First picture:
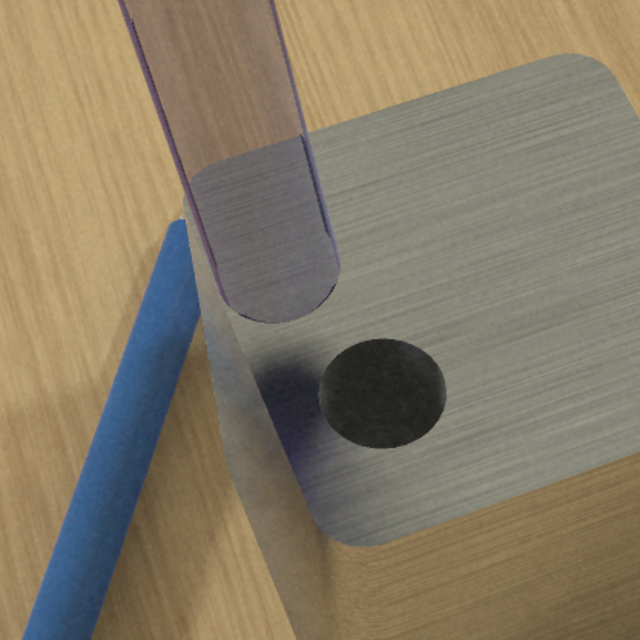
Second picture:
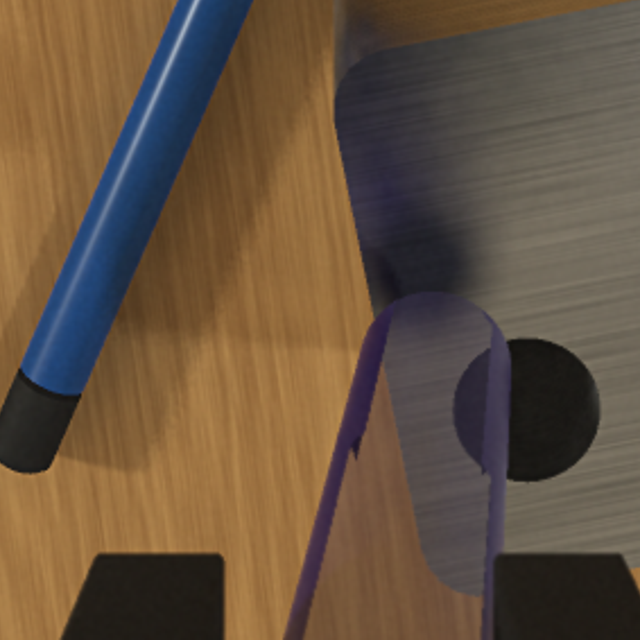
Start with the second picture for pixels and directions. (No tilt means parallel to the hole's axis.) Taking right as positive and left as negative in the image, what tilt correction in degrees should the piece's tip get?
-6°
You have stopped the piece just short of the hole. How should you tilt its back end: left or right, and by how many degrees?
Right, 6°
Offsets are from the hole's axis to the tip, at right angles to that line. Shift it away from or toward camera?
Away
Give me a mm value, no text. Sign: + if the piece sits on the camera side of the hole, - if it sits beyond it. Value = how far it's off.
12
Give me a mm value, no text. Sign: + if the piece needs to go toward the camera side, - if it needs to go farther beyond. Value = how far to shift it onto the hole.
-12
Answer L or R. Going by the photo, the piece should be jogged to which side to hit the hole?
R
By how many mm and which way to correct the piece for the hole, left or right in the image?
8 mm right
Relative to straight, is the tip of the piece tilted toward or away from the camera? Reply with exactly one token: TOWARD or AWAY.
AWAY
